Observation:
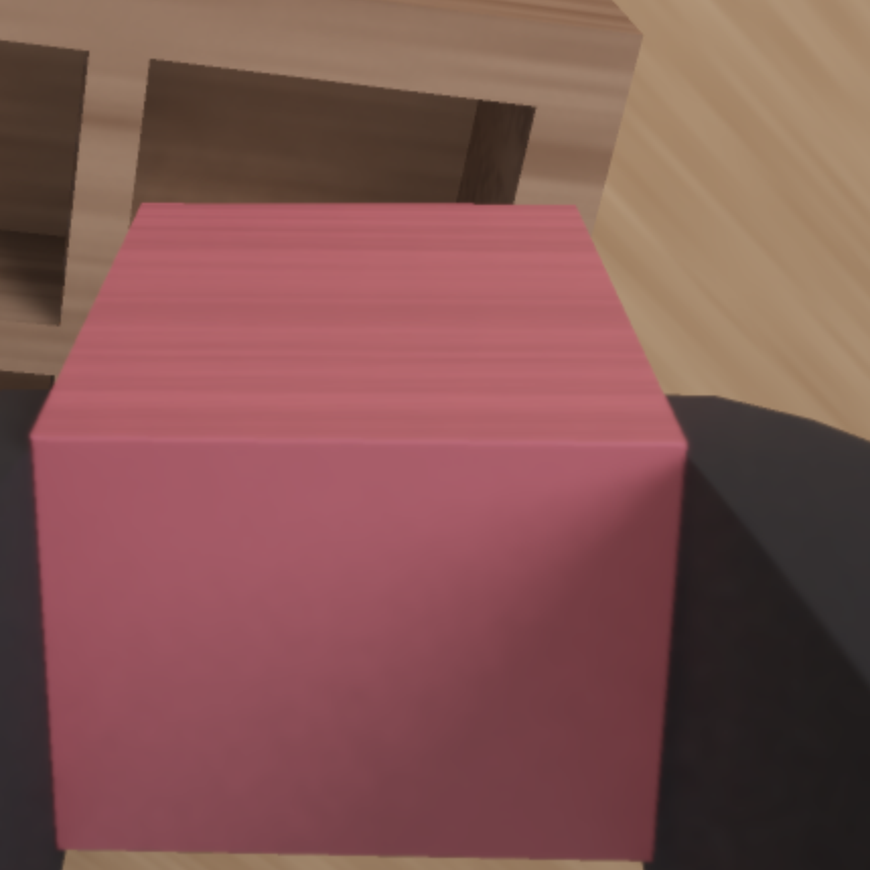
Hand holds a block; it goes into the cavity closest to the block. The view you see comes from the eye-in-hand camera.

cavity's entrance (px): x=321, y=221
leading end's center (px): x=356, y=357
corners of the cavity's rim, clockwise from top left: x=149, y=58, x=536, y=106, x=475, y=368, x=116, y=332
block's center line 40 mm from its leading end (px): x=354, y=586
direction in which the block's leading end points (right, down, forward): [0.04, -0.35, 0.94]
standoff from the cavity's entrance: 26.8 mm
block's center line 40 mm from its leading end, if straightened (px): x=438, y=669
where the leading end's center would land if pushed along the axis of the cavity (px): x=320, y=223
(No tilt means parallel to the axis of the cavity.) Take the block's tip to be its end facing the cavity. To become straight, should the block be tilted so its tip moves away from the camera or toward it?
It should be tilted so its tip moves toward the camera.
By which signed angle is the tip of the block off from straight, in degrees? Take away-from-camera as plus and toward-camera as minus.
+10°
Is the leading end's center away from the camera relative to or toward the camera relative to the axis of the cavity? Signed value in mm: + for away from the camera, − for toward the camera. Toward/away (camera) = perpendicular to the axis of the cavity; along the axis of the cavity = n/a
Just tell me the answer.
0.1
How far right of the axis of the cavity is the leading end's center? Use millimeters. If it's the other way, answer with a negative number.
-0.1
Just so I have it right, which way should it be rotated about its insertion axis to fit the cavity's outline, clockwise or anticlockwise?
Clockwise
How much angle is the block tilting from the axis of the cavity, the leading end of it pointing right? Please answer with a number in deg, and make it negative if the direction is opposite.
5
